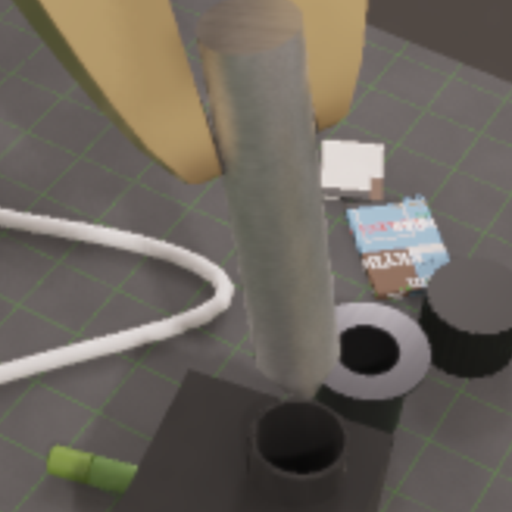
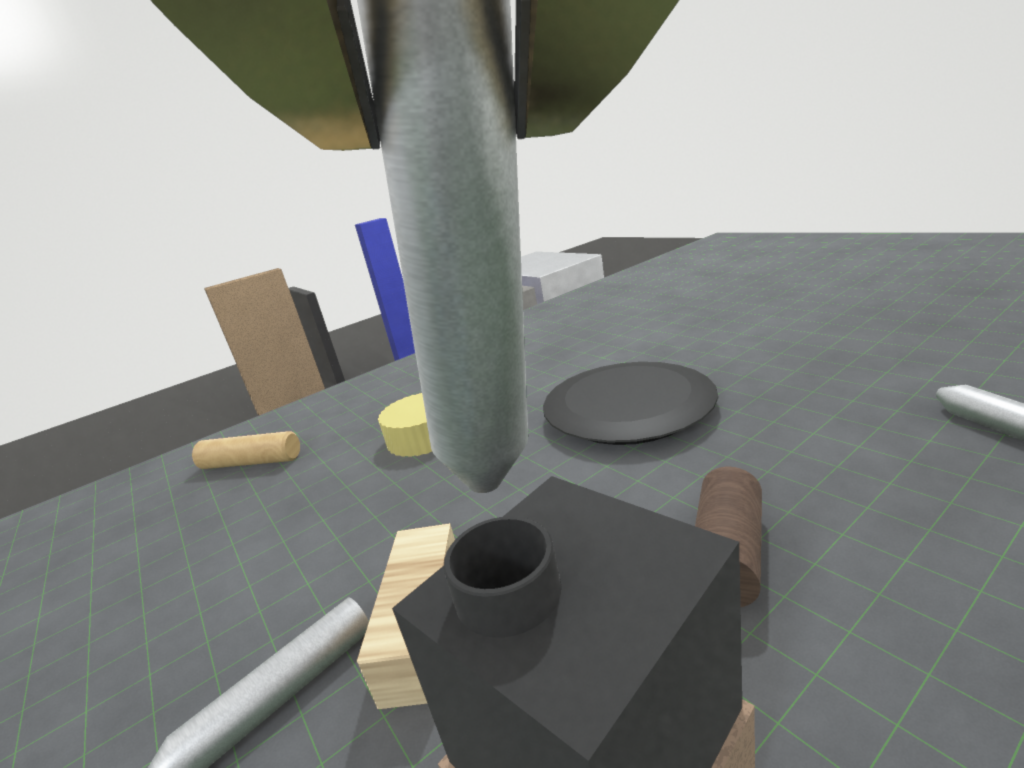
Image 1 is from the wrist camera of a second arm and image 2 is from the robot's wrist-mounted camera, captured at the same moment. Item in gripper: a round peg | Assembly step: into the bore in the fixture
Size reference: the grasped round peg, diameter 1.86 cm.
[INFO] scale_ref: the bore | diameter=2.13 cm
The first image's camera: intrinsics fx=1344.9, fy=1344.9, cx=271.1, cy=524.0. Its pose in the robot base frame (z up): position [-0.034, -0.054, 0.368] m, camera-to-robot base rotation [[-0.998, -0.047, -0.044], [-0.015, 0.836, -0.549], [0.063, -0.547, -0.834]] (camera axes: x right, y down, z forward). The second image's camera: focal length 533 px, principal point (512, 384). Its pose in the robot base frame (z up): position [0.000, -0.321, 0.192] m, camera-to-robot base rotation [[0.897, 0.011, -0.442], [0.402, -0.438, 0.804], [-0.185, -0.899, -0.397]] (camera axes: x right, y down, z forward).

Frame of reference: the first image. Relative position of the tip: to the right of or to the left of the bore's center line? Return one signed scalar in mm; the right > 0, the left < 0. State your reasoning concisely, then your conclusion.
Tip at (302, 388), bore at (300, 437)
Gap along the axis ≈ 18.3 mm
Pushed straight in, it lands at (296, 437)
Its miss has a component of 3.6 px to the left
Scale that way ≈ 4.24 px/mm
Offset = 3.6 / 4.24 = 0.8 mm
So: -0.8
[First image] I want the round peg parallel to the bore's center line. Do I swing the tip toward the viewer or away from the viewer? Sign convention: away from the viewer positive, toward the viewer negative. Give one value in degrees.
3
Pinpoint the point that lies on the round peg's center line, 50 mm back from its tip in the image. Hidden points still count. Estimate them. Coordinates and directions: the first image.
(276, 211)
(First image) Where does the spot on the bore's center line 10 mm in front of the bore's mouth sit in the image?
(303, 411)
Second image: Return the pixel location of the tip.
(483, 481)
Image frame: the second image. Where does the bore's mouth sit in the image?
(497, 551)
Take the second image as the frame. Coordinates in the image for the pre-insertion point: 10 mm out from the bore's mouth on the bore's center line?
(488, 514)
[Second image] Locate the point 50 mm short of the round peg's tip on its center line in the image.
(458, 234)
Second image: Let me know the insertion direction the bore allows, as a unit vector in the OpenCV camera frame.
[0.18, 0.90, 0.40]
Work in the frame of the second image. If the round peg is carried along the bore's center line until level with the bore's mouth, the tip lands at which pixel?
(501, 551)
